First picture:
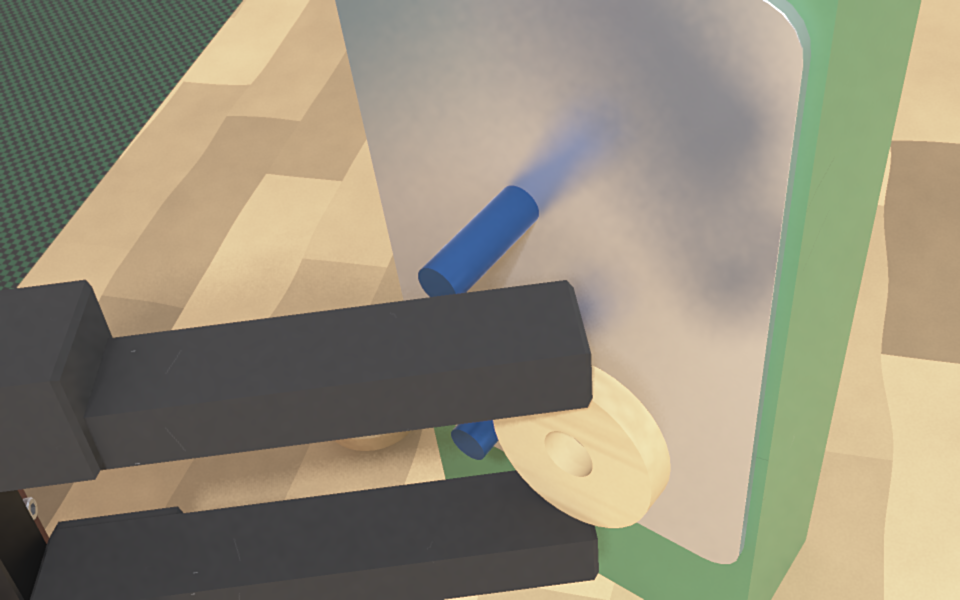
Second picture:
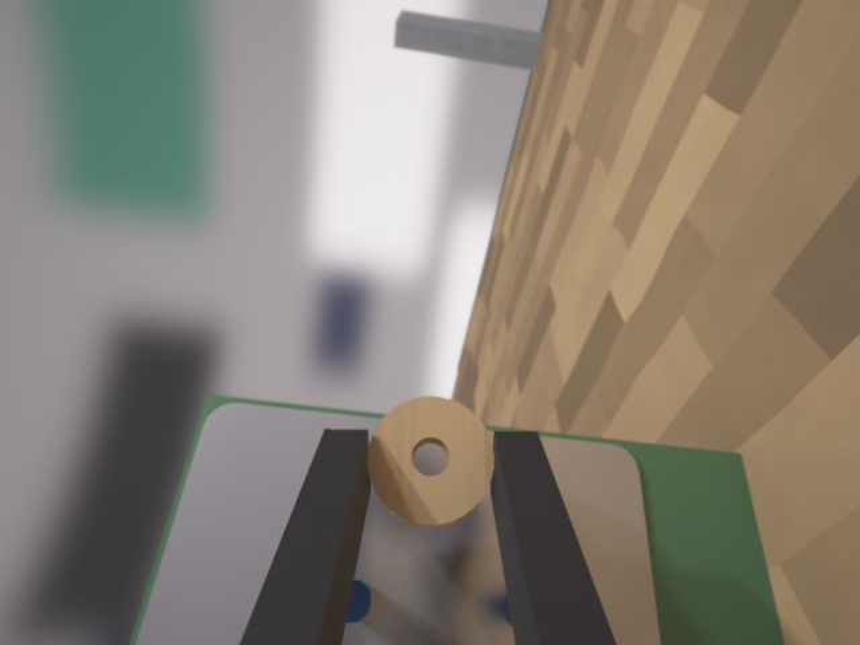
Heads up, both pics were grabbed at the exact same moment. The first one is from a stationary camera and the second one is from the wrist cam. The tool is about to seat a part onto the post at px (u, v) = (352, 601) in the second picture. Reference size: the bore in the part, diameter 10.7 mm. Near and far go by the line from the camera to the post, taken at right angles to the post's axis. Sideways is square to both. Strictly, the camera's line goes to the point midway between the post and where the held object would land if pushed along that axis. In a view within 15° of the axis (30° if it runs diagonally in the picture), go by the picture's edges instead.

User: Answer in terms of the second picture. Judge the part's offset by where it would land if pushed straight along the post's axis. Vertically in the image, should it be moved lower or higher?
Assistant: Lower

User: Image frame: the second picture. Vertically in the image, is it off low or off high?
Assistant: High

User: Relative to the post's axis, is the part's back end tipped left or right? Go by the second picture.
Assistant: left
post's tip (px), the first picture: [437, 287]
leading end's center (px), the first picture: [589, 430]
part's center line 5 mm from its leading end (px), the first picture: [574, 447]
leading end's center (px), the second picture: [430, 461]
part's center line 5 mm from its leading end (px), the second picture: [430, 458]
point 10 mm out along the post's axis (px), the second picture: [350, 603]
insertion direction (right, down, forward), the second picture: [-0.11, 0.46, 0.88]
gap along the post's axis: 3 mm
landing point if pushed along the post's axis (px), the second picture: [429, 463]
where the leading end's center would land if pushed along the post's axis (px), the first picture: [598, 419]
